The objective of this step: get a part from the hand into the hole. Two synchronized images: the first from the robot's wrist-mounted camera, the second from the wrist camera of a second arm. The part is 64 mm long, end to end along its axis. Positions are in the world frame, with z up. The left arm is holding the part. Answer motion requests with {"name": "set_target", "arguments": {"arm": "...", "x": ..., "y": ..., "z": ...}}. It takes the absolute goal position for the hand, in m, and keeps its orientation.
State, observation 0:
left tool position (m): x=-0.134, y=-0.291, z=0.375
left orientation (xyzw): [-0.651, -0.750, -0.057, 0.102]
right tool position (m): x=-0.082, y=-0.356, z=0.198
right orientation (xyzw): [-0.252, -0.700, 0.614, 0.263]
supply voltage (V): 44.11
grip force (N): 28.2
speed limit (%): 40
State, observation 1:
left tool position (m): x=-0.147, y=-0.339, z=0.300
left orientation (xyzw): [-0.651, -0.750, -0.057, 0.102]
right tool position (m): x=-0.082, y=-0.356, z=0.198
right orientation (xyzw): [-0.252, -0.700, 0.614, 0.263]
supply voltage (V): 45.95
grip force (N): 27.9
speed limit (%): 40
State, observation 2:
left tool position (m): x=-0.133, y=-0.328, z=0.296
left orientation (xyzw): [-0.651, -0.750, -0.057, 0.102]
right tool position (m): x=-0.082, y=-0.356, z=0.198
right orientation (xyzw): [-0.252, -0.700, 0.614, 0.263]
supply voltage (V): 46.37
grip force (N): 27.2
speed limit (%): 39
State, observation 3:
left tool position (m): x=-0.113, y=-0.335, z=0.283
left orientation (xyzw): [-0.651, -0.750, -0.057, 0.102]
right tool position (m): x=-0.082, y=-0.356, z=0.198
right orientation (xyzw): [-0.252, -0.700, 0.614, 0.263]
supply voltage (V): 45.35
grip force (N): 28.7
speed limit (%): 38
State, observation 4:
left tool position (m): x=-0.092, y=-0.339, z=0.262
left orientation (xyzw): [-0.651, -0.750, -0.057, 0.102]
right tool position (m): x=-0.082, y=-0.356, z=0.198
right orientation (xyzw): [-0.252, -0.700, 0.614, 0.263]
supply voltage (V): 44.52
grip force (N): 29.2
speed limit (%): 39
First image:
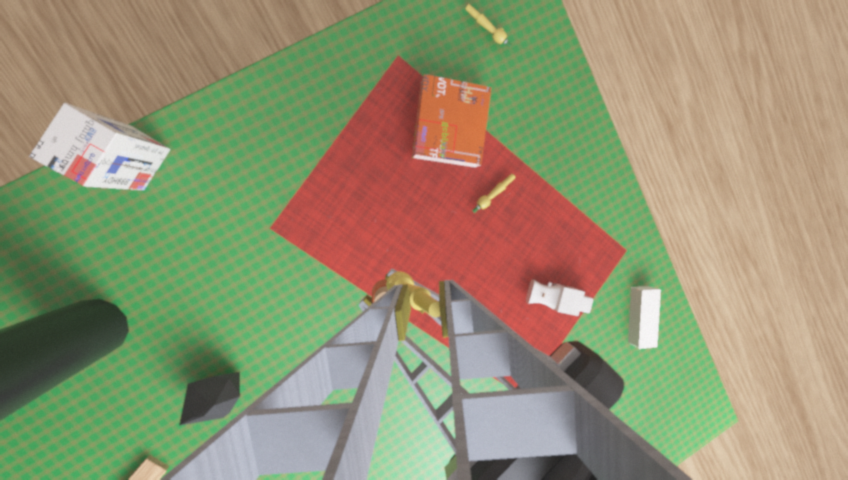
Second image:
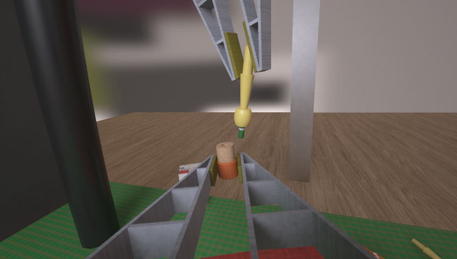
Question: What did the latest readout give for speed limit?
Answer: 39%

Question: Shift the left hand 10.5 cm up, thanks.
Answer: {"name": "set_target", "arguments": {"arm": "left", "x": -0.092, "y": -0.339, "z": 0.367}}
